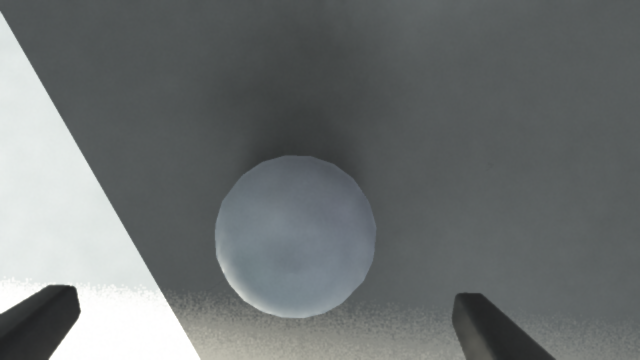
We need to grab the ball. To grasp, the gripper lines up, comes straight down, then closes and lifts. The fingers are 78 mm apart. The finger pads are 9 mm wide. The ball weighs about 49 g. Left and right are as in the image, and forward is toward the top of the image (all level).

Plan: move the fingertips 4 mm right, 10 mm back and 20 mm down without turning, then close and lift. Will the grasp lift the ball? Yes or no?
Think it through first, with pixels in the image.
Open fingertips: [144, 285] and [443, 291]
Their height above the table: 62 mm
Way in: clear.
Between the pads: nothing. They close 8 mm short of it.
Answer: No
